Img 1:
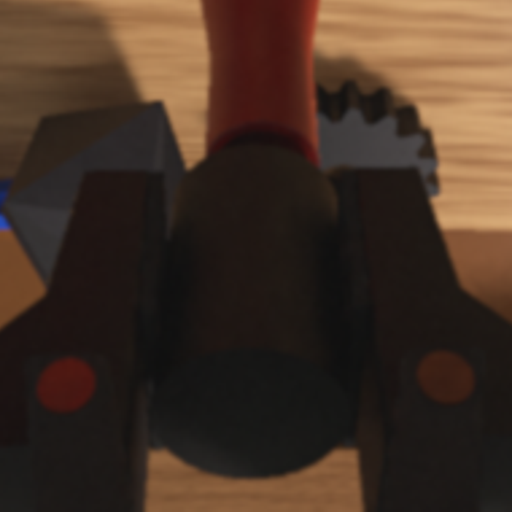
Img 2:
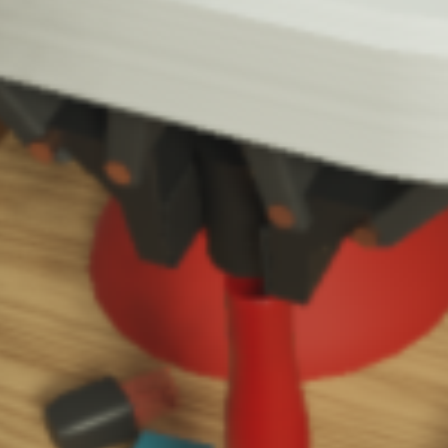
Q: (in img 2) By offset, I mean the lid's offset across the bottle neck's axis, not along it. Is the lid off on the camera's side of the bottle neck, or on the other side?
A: the other side
